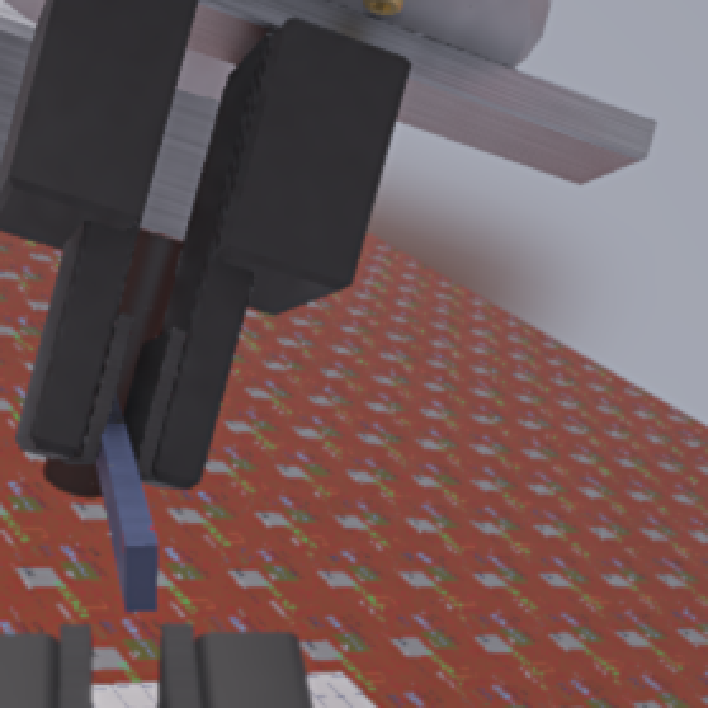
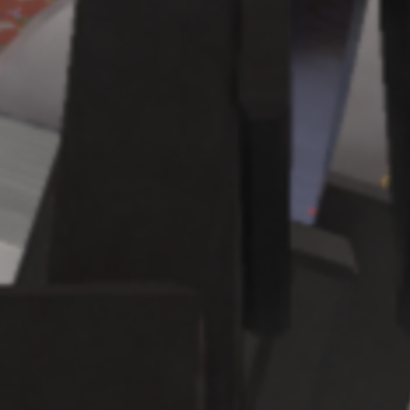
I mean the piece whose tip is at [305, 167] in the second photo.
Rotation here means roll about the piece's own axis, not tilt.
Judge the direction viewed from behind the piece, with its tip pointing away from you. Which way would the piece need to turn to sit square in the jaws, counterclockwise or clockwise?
Counterclockwise
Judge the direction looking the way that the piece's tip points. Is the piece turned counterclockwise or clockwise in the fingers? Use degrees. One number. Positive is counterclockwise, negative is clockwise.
-18
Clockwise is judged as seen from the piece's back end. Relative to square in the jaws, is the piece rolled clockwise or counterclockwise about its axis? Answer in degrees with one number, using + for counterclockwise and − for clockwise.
-18
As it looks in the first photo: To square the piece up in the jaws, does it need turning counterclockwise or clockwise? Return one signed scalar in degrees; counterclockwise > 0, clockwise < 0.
-18
